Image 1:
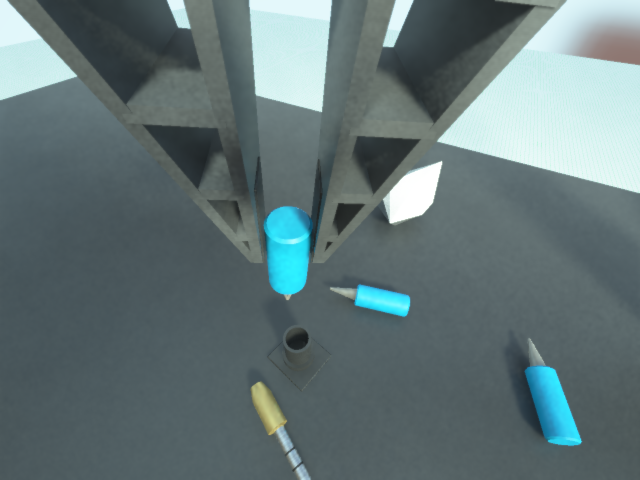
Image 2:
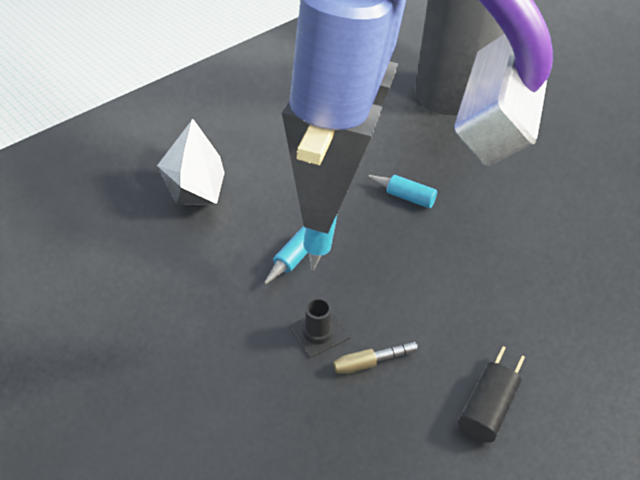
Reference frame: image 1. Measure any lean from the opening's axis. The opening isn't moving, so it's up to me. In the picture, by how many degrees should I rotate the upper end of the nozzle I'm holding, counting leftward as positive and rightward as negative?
3.4°
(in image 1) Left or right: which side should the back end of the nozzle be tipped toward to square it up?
Left
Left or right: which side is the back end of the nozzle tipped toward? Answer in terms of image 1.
Right
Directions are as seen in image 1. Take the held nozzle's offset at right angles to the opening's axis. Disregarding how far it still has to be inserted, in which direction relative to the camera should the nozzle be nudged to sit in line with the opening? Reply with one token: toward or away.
toward
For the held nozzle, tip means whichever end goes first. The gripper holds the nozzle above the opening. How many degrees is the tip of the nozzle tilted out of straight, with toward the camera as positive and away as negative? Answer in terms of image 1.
-5.9°
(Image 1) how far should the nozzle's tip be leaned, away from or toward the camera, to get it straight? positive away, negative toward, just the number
-5.9°
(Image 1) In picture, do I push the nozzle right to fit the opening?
Yes
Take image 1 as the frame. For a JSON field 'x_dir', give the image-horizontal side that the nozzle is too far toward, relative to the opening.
left
